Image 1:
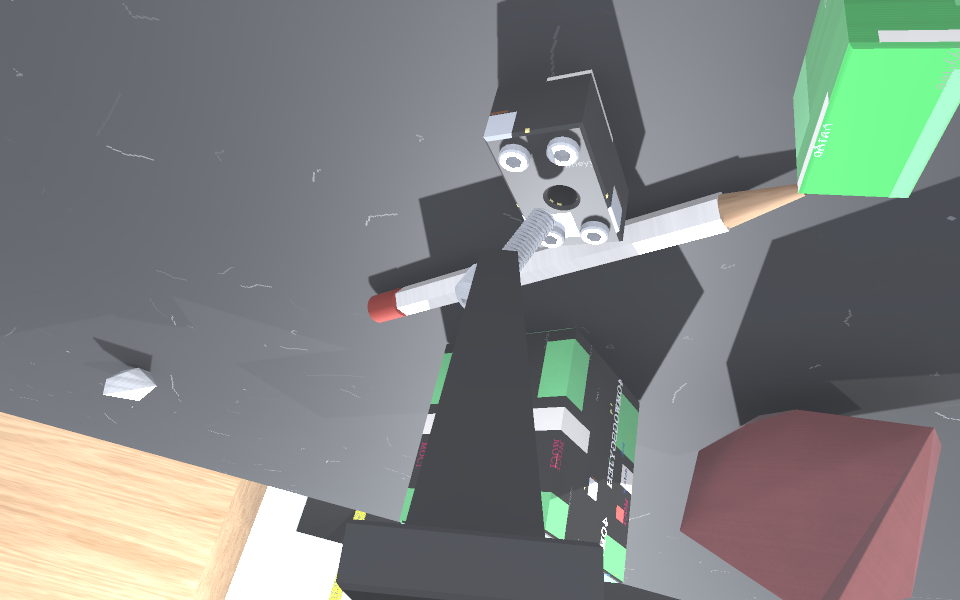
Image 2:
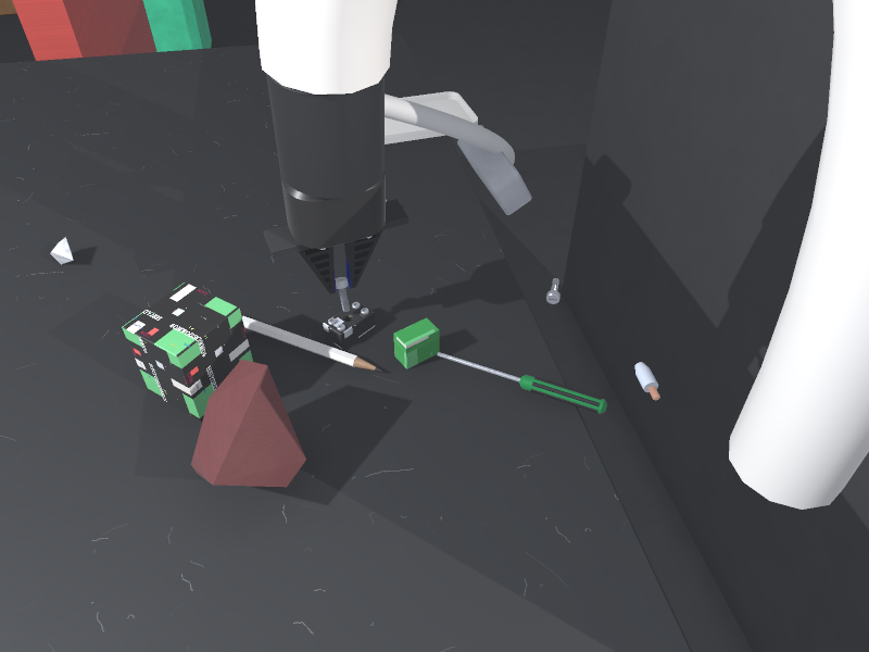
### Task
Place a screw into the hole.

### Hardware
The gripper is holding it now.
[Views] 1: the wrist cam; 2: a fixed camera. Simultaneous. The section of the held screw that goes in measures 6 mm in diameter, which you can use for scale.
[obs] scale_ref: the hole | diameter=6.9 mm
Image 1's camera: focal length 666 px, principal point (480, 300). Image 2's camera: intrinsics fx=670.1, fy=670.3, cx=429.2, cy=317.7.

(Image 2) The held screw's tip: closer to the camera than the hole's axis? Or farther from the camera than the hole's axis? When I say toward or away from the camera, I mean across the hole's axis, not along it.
Farther
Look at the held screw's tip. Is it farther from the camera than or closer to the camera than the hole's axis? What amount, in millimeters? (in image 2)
2.8 mm farther
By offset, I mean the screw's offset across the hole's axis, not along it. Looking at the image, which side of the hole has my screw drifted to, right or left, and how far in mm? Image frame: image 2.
Left, 0.8 mm
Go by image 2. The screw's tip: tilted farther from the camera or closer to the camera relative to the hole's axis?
Closer
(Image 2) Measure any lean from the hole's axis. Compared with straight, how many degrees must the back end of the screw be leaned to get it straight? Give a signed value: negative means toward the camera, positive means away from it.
-20.5°
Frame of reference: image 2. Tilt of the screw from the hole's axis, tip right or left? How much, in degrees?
4.8 degrees right
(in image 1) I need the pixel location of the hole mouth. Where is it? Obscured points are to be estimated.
(561, 198)
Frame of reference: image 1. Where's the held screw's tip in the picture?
(544, 217)
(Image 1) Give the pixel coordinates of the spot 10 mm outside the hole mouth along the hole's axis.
(554, 233)
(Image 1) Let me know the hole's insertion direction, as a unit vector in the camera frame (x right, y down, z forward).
[0.21, -0.83, 0.51]
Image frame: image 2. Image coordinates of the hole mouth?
(348, 318)
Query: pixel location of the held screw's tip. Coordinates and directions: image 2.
(346, 310)
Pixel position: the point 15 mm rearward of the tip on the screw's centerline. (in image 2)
(342, 293)
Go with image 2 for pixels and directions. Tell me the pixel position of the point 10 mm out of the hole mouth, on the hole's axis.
(347, 308)
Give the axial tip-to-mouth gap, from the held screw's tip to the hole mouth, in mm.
6.3
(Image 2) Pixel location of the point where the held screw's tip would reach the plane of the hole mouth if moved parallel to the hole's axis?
(347, 316)
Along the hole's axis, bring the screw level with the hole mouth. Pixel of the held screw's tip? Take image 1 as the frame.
(548, 195)
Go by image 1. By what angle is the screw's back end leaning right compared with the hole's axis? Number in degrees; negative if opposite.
-21.0
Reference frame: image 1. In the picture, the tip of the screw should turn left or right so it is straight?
left
